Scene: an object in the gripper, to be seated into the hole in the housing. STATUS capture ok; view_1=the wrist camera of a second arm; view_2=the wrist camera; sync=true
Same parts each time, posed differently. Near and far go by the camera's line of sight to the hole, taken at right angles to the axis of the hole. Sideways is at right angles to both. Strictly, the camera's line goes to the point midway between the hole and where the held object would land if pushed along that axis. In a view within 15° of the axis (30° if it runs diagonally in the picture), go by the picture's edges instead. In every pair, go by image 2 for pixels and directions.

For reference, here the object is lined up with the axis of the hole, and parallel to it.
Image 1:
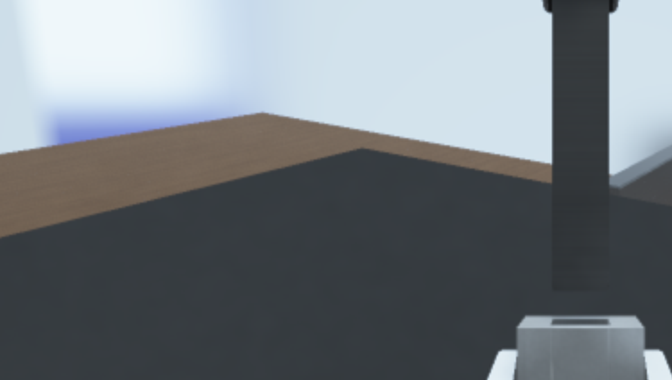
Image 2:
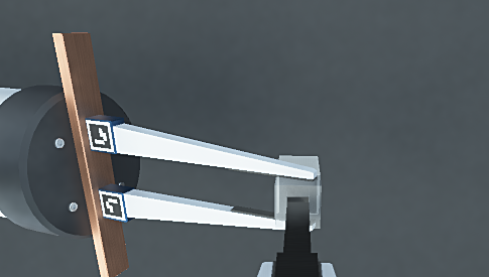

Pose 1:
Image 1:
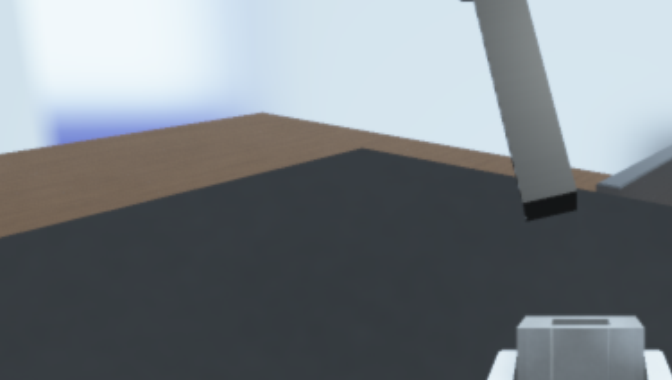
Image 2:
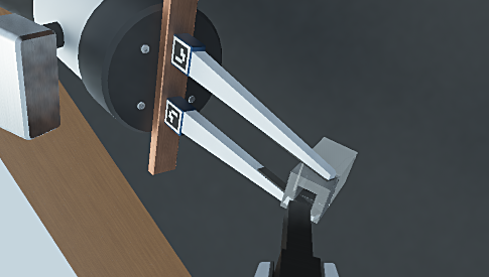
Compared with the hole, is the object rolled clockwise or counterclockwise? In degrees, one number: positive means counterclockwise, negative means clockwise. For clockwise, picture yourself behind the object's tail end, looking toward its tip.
+3

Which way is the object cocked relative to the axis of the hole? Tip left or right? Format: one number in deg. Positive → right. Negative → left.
-13

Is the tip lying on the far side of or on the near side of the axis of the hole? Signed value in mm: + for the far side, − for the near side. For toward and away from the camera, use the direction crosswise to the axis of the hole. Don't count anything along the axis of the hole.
-5.6

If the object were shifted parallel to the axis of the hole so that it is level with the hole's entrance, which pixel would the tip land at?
(312, 191)

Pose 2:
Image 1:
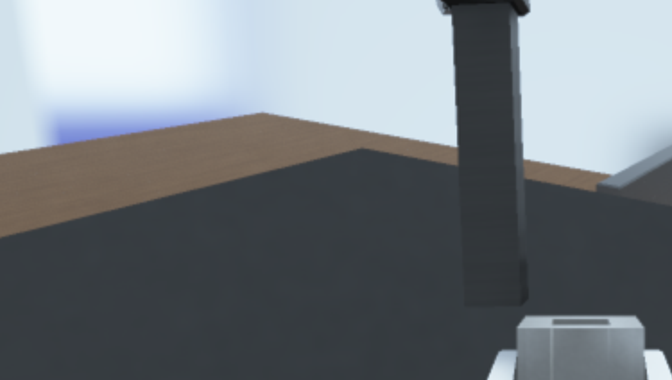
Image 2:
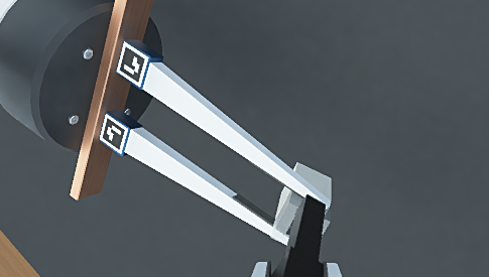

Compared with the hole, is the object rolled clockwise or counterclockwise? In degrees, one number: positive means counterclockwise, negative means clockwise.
-4

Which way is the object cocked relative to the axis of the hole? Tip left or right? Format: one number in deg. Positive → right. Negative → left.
+2

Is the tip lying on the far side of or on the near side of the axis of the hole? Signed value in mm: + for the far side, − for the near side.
-13.5

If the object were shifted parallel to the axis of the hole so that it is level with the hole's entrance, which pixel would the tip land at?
(311, 203)

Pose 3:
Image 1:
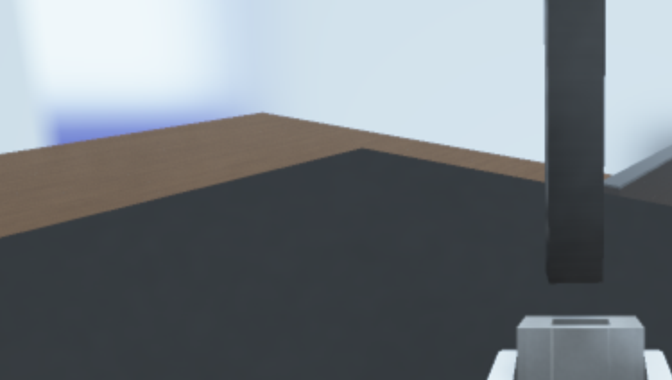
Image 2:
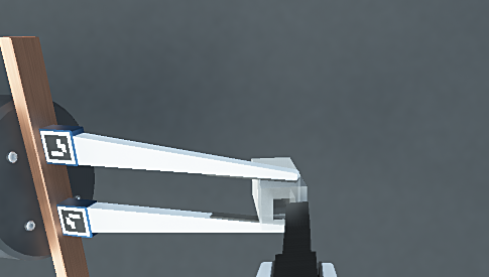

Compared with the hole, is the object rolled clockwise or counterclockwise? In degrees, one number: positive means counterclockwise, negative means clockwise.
+6

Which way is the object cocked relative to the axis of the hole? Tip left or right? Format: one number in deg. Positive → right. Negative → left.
+10

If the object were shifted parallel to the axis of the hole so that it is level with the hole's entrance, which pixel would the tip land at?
(295, 205)

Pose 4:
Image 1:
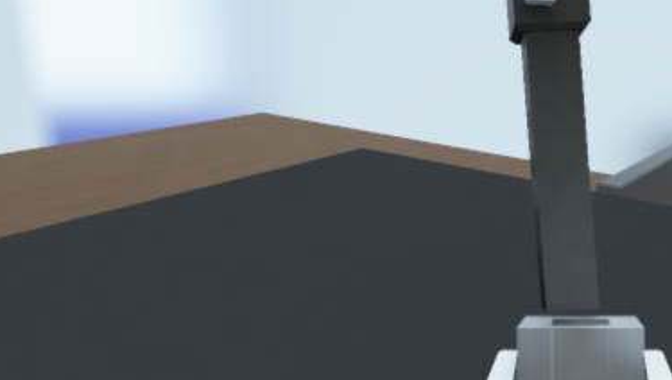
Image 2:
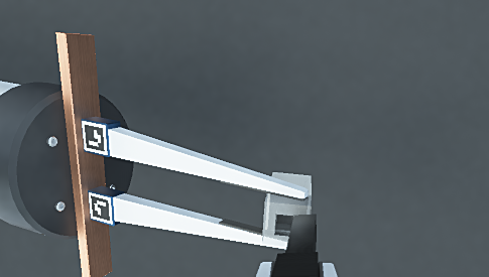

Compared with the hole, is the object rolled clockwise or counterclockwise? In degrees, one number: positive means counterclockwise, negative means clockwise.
+9

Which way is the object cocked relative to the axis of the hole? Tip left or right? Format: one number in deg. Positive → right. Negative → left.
+3

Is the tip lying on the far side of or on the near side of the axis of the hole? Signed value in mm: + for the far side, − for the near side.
-1.8

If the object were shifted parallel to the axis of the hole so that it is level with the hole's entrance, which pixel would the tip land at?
(305, 223)

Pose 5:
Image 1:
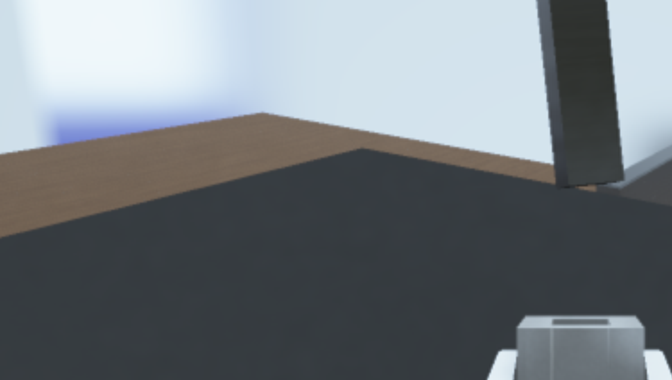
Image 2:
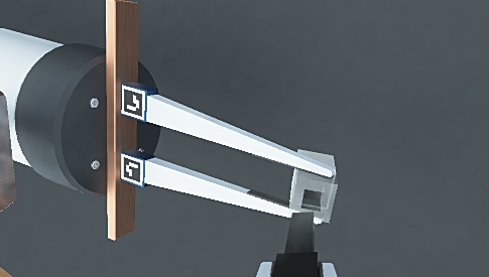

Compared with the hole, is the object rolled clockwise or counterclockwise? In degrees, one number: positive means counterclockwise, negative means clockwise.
+14

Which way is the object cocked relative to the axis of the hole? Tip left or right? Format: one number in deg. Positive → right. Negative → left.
+1

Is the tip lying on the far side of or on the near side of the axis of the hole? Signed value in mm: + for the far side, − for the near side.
+0.8

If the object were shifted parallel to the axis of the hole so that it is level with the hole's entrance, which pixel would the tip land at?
(304, 201)
